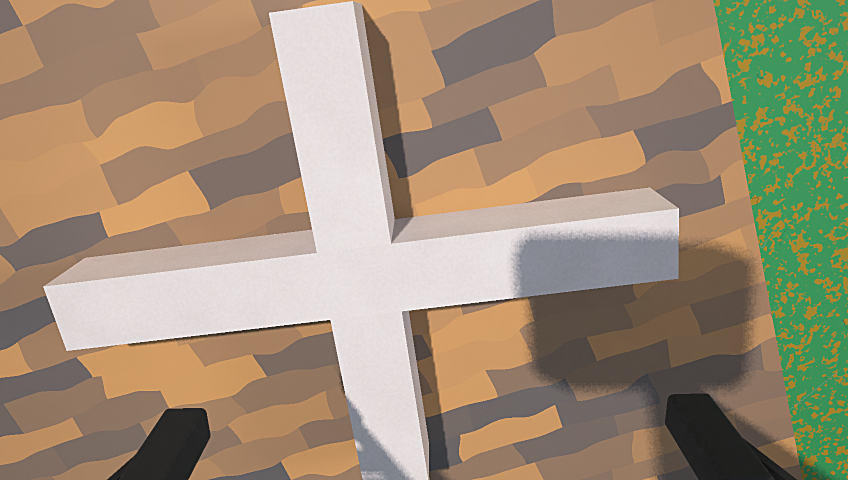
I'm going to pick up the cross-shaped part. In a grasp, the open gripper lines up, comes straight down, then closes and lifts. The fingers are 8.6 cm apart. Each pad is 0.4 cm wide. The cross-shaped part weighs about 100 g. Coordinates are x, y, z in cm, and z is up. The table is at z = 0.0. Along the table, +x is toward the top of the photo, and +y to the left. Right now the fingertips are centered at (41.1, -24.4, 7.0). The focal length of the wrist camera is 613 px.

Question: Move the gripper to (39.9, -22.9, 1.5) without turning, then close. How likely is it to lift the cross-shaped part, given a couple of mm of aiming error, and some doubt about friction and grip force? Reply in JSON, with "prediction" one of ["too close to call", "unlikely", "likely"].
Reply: {"prediction": "too close to call"}
